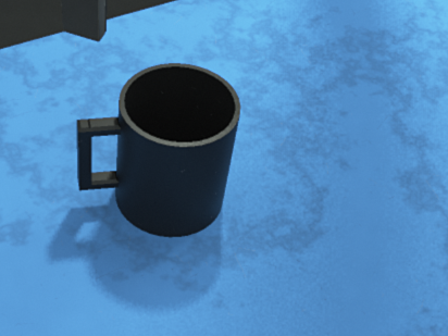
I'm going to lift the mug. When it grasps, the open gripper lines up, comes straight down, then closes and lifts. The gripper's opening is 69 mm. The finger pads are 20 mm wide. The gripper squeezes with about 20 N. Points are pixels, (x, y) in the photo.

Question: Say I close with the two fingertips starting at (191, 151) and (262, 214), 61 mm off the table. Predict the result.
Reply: It's held firmly, and lifts cleanly.
